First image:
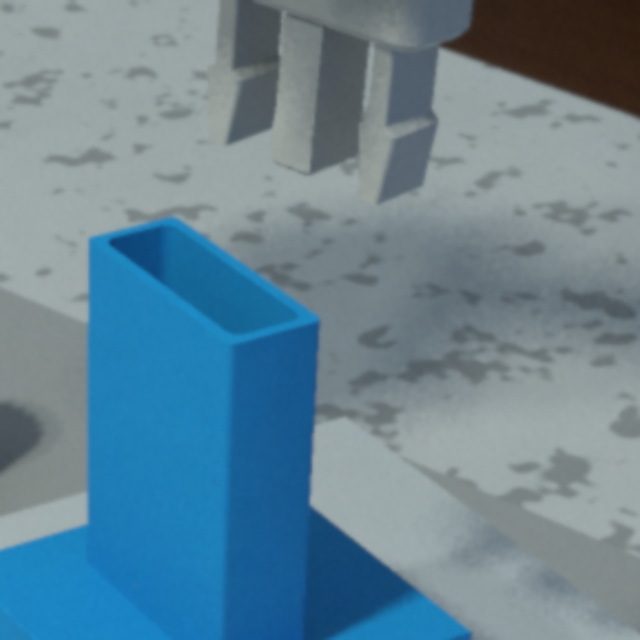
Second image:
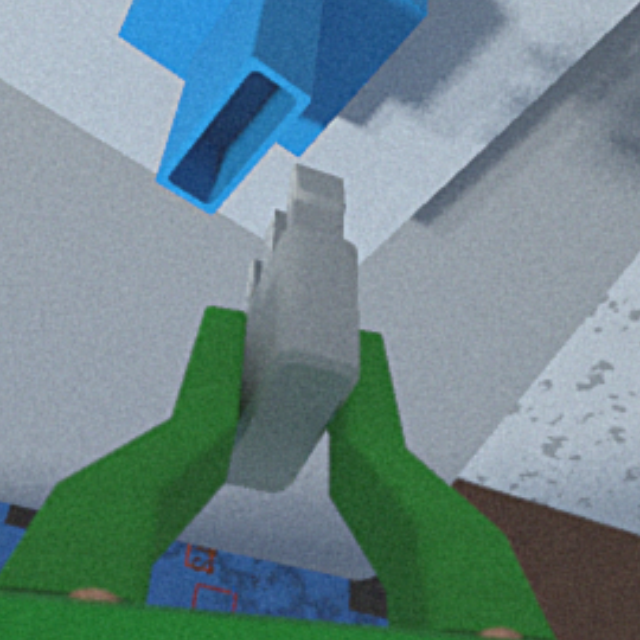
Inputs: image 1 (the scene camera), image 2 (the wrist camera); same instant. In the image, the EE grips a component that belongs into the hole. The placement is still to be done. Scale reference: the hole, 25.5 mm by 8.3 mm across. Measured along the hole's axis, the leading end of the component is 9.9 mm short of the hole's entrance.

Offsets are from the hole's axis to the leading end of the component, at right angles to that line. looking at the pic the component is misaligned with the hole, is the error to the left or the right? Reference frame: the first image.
to the right
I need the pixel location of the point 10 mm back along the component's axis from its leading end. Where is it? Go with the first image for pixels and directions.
(323, 68)
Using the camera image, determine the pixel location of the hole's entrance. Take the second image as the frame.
(230, 141)
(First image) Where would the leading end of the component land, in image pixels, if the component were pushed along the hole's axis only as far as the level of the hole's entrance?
(310, 250)
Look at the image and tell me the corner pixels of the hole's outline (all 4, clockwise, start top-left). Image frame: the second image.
(253, 67), (300, 100), (209, 206), (165, 179)
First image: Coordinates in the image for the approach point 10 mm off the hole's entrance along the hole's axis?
(203, 187)
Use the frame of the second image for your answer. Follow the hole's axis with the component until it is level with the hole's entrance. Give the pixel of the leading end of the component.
(299, 187)
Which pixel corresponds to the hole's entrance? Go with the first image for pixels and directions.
(201, 278)
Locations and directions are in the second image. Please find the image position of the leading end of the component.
(294, 226)
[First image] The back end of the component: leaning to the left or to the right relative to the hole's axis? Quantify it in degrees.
2° right
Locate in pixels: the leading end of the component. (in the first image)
(314, 161)
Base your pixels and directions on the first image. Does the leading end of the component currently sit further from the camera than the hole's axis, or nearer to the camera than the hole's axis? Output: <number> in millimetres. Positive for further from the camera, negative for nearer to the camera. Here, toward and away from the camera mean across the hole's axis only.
7
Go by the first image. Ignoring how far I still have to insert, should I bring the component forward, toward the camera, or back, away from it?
I should bring it forward.
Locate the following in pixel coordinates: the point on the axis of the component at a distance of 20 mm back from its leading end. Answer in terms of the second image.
(288, 319)
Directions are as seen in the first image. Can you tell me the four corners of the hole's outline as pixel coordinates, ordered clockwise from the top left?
(103, 240), (170, 223), (304, 317), (233, 336)
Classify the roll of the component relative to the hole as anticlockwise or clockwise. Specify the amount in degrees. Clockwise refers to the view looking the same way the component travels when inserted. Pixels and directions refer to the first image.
16° anticlockwise
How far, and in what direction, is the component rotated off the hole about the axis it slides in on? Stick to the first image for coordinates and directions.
16 degrees counterclockwise
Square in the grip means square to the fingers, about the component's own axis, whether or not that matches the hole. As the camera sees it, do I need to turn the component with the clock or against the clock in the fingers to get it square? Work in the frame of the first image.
against
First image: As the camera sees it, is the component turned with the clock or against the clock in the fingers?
with
